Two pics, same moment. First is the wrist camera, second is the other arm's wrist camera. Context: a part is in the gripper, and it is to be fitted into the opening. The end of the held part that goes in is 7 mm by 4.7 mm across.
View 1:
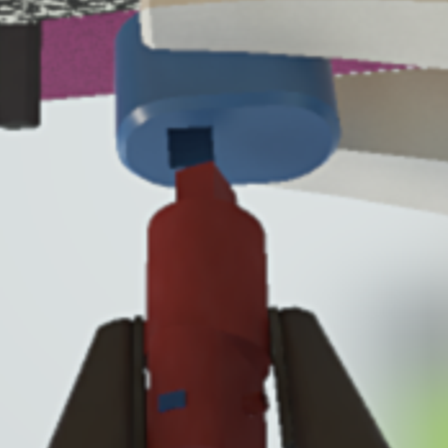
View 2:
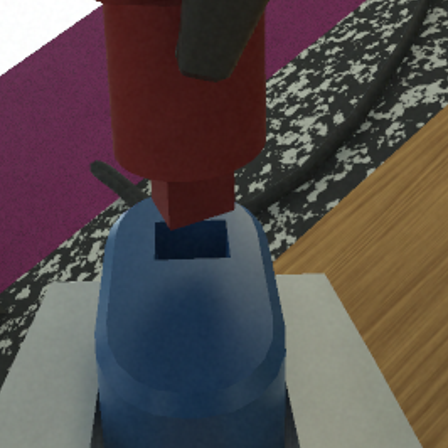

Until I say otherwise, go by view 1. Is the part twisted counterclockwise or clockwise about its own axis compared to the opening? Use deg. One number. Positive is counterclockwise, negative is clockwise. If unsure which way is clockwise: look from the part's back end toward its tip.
22
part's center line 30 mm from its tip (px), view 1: (209, 420)
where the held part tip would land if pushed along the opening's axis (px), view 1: (204, 145)
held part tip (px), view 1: (206, 181)
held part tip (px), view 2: (193, 206)
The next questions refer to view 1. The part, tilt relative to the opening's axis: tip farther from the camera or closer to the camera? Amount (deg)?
0°
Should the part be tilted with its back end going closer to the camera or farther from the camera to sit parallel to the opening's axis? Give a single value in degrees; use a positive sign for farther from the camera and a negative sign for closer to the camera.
0
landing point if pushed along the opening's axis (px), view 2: (194, 250)
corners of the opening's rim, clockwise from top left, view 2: (155, 222), (225, 219), (230, 257), (154, 260)
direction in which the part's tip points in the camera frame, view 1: [-0.04, -0.79, 0.61]
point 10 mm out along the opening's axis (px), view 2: (188, 156)
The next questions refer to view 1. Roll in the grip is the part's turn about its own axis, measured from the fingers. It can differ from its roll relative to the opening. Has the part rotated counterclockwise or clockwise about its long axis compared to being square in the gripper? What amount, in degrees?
counterclockwise, 22°
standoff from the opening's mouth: 5.3 mm
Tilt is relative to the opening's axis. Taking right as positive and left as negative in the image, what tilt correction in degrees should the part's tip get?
-2°
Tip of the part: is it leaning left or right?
Right.
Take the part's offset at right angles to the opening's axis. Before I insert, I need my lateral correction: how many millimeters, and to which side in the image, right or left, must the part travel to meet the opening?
1.6 mm, left
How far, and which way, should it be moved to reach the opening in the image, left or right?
1.6 mm left
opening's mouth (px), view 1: (190, 147)
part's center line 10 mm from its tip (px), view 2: (189, 116)
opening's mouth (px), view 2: (191, 239)
